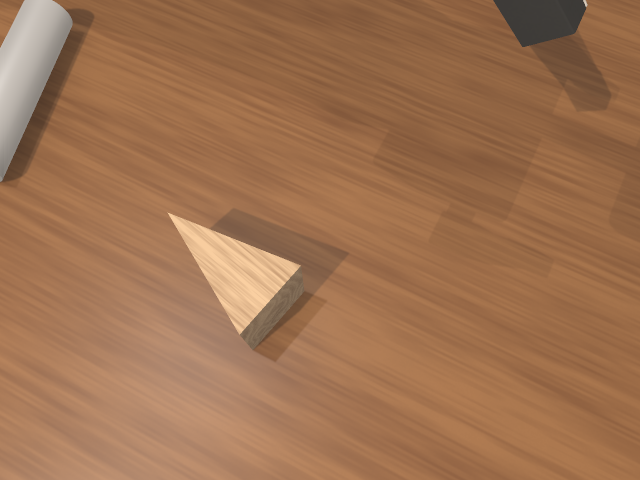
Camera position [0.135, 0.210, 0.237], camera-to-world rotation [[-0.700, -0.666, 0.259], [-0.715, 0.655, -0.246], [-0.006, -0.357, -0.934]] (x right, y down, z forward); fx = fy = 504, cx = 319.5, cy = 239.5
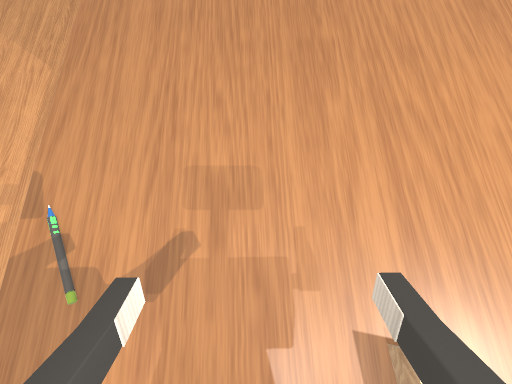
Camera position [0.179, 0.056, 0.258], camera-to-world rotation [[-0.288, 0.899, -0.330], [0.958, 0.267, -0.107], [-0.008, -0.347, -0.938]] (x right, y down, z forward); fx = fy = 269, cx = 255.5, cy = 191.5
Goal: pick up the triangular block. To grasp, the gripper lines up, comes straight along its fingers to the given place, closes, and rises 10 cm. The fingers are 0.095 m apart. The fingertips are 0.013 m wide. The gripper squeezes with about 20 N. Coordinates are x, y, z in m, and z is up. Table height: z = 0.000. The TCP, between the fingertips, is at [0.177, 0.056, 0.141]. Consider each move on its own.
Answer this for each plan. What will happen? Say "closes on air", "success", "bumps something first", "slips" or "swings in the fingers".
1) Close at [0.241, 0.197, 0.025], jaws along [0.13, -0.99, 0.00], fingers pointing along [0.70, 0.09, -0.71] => success
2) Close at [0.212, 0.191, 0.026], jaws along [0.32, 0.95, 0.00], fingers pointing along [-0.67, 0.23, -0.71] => success
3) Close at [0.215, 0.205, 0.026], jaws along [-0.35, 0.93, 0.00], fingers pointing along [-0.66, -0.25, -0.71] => success
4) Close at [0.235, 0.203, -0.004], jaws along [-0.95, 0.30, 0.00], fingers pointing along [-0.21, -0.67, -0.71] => bumps something first
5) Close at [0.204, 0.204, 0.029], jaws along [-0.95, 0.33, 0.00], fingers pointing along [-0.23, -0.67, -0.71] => success
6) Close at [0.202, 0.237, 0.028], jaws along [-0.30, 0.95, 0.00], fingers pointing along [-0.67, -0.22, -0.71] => bumps something first
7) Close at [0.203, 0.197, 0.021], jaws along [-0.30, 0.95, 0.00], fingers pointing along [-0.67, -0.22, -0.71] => success
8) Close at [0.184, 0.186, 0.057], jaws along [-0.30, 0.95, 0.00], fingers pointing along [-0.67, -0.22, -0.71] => closes on air
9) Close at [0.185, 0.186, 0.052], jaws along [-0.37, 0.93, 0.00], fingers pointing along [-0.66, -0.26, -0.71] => closes on air
